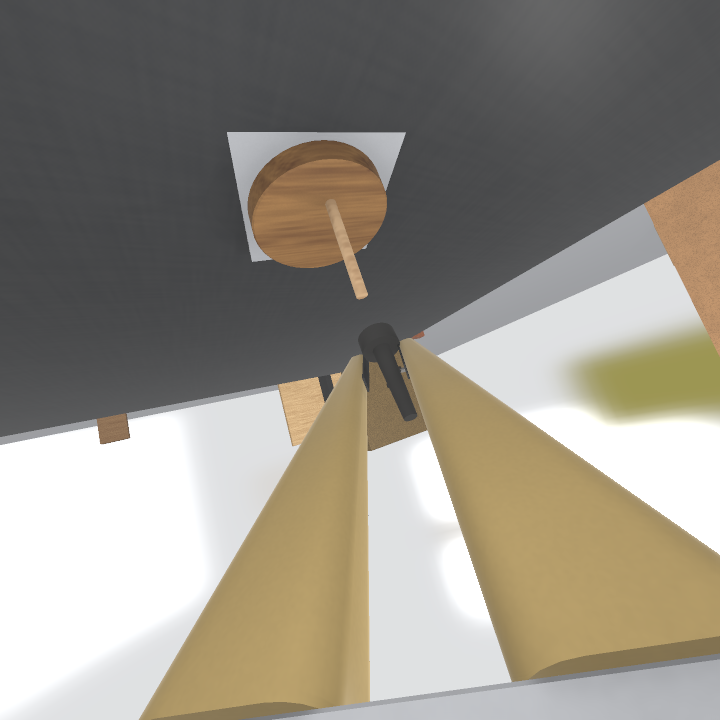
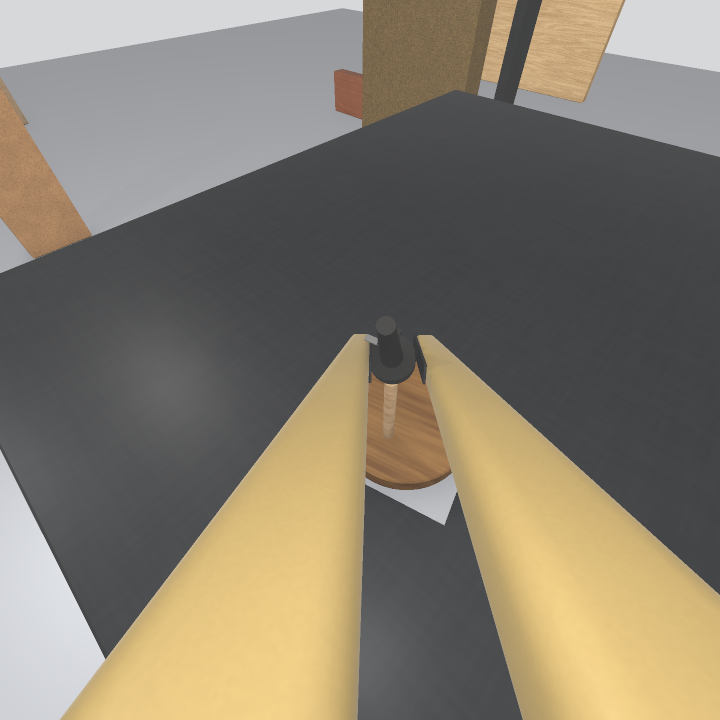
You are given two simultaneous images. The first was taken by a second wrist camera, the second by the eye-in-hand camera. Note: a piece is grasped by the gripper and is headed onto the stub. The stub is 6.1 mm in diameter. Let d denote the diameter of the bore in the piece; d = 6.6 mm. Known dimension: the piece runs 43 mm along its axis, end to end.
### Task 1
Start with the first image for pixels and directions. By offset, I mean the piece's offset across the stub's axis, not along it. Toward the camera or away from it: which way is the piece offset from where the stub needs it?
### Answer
Toward

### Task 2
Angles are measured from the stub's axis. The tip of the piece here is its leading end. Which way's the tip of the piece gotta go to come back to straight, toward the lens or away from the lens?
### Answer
Toward
